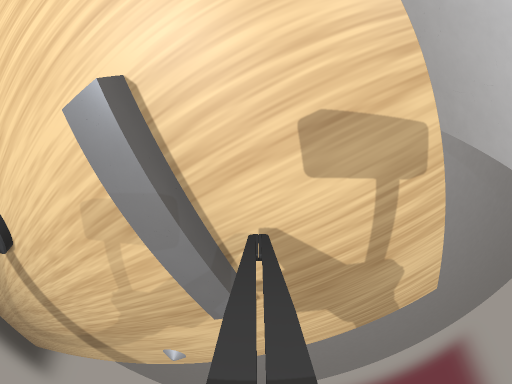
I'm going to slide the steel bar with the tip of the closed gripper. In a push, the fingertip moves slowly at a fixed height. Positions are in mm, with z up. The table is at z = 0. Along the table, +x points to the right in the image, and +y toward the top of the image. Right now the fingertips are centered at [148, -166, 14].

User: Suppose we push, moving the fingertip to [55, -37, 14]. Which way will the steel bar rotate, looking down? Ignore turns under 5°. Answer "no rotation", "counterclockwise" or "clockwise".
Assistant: no rotation

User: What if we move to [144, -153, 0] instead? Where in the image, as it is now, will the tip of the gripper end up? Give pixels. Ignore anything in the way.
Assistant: [251, 209]

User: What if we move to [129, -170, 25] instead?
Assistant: [228, 254]

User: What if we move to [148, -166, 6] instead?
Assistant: [258, 228]
